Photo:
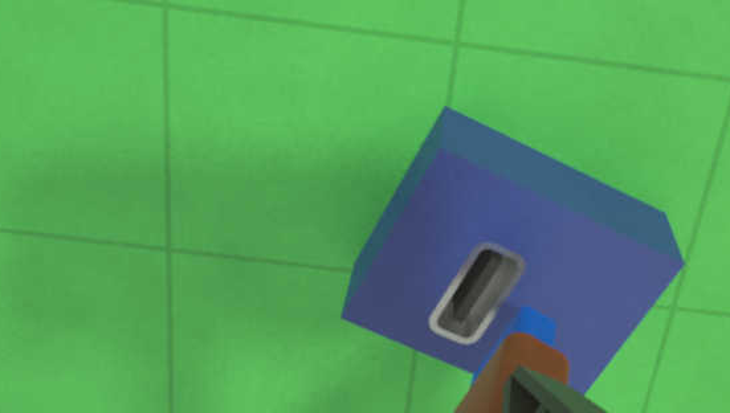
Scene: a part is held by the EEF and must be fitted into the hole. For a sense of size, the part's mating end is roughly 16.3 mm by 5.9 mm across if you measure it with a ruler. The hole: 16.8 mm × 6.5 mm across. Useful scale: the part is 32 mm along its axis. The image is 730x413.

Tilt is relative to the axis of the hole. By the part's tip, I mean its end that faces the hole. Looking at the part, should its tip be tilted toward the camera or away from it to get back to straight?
toward

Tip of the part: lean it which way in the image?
Left

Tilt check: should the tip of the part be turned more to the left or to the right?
left

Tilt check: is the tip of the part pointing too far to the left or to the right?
right

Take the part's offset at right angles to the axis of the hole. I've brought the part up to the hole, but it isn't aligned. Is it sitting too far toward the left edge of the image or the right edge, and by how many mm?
The right edge, 5.4 mm

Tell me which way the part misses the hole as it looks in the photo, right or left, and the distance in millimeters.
Right, 5.4 millimeters

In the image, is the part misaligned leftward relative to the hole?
No

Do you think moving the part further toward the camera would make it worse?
No

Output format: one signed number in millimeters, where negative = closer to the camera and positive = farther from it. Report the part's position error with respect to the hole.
3.4
